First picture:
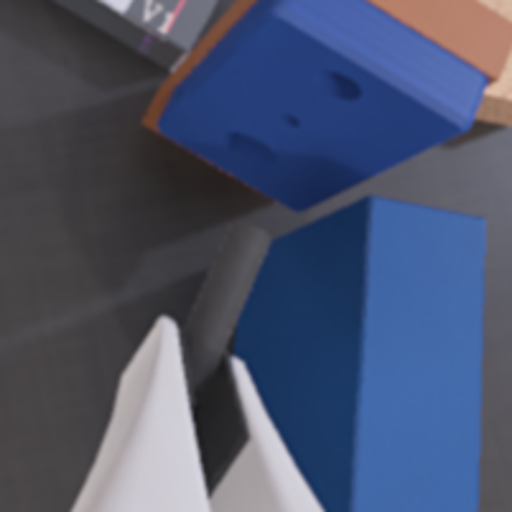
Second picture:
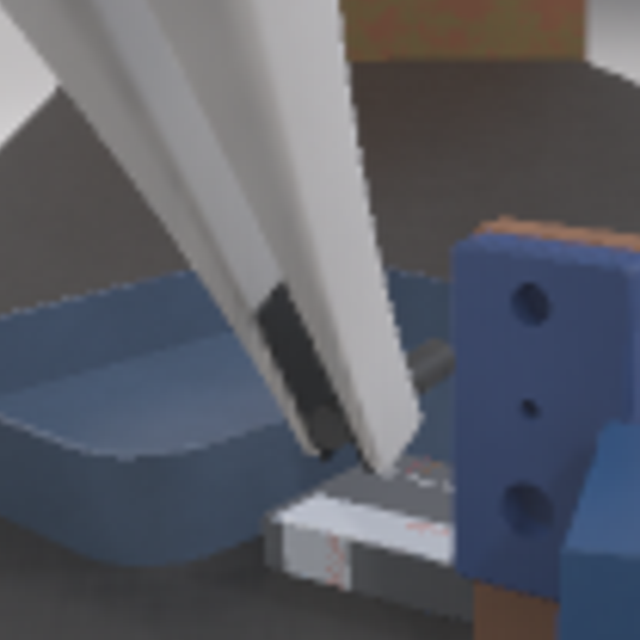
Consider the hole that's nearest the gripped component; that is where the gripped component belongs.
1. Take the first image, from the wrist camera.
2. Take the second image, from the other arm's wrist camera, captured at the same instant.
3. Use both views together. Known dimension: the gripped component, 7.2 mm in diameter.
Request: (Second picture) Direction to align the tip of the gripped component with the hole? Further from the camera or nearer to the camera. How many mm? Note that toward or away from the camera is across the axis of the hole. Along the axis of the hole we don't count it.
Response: Nearer, 3.3 mm

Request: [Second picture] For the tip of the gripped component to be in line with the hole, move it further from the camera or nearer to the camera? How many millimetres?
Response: Nearer, 3.3 mm

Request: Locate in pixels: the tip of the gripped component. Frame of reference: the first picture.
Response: [251, 230]

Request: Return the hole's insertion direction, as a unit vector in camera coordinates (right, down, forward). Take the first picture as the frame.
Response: [0.44, -0.83, 0.34]

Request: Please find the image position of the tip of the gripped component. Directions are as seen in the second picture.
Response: [438, 358]

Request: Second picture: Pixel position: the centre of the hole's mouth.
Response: [530, 305]

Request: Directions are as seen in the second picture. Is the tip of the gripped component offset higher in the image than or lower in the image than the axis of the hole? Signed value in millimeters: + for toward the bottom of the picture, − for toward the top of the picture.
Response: +2.1

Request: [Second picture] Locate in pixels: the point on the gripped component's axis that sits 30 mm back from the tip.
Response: [346, 417]

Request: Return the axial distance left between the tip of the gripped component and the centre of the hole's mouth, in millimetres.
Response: 30.0 mm

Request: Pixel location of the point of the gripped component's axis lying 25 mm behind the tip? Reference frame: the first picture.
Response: [191, 368]

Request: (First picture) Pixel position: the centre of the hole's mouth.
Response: [337, 85]

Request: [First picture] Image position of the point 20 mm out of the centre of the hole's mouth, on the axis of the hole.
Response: [292, 181]

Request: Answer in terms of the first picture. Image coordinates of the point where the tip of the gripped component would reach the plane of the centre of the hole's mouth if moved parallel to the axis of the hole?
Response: [320, 86]

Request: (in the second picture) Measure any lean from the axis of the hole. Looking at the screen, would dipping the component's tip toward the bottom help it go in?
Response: Yes

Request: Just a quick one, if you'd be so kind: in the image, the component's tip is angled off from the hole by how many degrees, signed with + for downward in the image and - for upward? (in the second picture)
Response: -4.6°

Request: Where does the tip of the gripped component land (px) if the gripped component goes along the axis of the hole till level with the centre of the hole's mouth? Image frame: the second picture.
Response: [521, 321]
